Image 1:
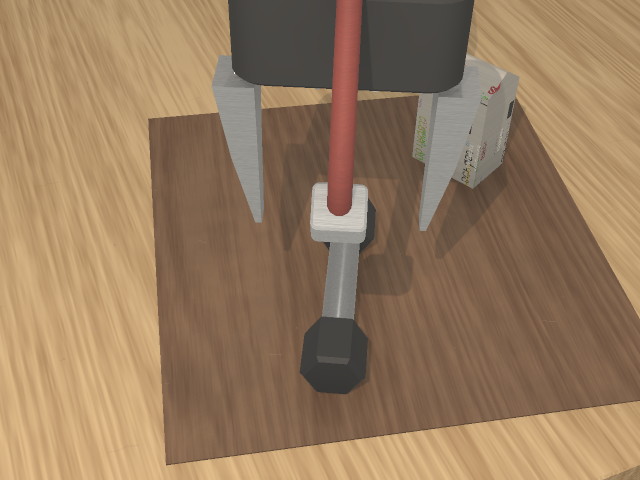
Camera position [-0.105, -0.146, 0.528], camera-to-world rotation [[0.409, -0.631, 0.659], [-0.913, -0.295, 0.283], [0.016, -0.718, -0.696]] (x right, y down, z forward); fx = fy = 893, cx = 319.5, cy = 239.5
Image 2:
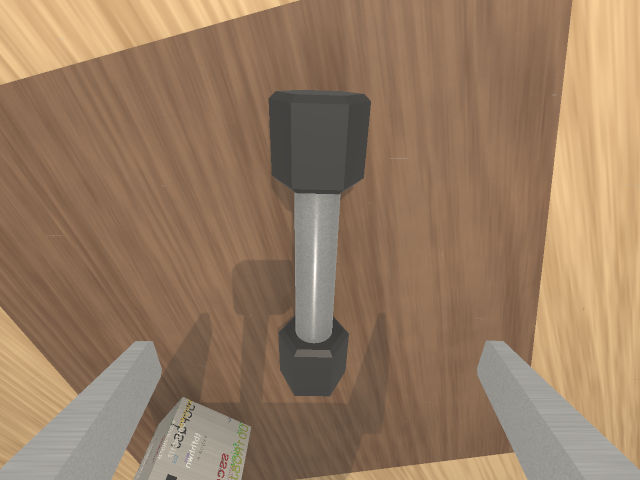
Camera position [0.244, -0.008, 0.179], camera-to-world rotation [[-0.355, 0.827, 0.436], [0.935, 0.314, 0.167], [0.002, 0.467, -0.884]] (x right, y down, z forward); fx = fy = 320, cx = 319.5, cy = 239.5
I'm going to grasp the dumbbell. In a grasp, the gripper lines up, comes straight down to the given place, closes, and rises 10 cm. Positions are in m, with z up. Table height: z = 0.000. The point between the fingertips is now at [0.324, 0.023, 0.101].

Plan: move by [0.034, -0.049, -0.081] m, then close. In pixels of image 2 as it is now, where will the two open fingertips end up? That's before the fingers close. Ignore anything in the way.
[126, 265] and [314, 264]

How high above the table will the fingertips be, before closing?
0.020 m

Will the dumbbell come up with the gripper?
No
